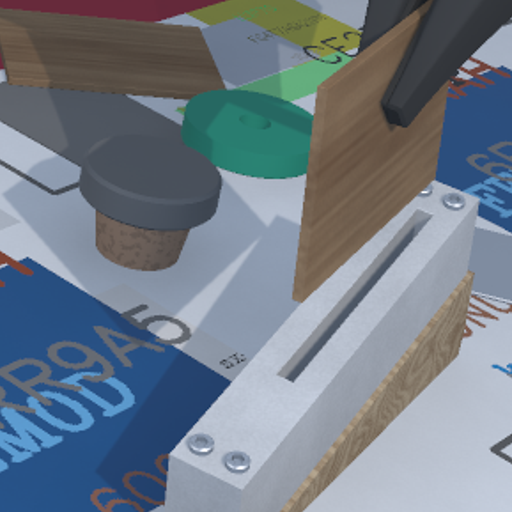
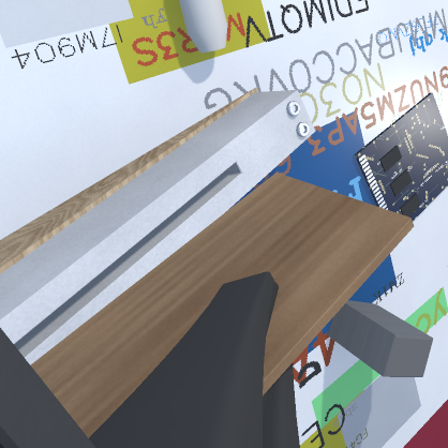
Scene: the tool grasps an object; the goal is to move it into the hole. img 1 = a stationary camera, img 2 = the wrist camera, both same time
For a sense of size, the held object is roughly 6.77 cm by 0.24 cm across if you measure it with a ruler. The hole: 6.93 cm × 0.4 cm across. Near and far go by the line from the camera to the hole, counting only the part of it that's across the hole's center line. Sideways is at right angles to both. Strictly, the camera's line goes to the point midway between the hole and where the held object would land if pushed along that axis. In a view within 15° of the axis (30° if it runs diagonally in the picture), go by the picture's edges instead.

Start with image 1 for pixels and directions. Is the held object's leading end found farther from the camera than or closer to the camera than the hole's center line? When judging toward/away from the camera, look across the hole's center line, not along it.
farther
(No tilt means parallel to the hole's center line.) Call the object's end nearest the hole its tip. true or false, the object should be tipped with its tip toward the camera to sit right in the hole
false
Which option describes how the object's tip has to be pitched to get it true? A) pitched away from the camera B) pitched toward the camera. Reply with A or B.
A
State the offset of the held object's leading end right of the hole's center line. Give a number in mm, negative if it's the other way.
0.2
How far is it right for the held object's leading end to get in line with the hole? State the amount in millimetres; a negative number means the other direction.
-0.2
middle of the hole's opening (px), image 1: (358, 290)
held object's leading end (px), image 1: (367, 236)
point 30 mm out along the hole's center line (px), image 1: (373, 184)
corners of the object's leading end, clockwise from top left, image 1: (292, 298), (424, 177), (434, 180), (302, 302)
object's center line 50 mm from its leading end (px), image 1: (394, 33)
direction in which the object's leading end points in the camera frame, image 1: [-0.08, 0.92, 0.38]
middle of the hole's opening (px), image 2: (143, 247)
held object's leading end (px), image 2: (172, 258)
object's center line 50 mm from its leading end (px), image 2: (298, 346)
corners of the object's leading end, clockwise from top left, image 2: (23, 369), (274, 173), (277, 180), (30, 377)
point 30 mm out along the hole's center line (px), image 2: (210, 267)
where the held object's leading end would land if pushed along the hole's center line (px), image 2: (141, 249)
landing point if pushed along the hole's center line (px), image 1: (359, 288)
